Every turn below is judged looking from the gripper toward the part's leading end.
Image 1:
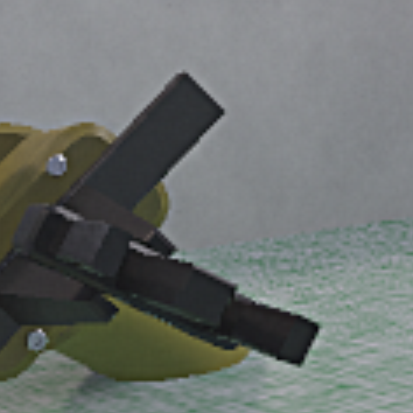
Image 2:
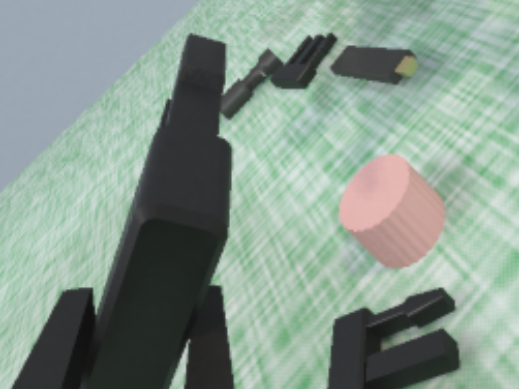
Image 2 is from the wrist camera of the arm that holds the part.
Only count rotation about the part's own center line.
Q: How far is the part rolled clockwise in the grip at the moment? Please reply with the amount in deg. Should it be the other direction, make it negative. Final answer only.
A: 18
